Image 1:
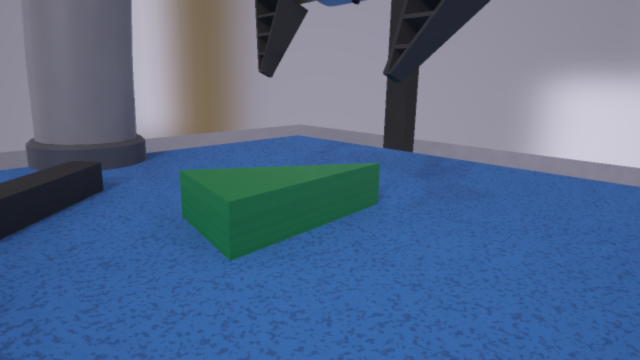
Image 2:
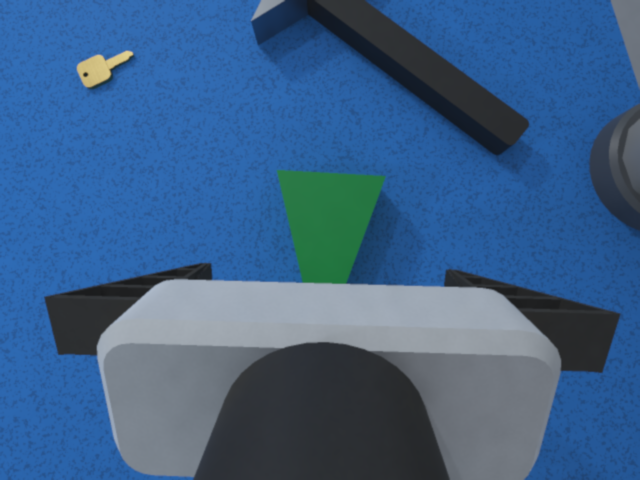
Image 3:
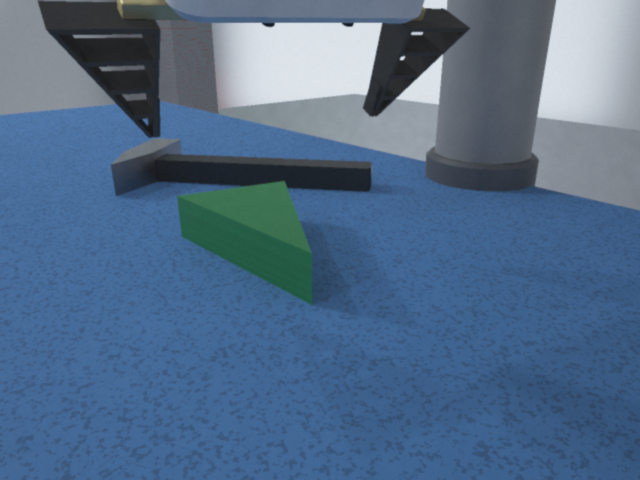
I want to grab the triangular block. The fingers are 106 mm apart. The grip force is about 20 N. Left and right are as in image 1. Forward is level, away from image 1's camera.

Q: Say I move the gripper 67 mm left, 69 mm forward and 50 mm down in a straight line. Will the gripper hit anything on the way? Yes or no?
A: No
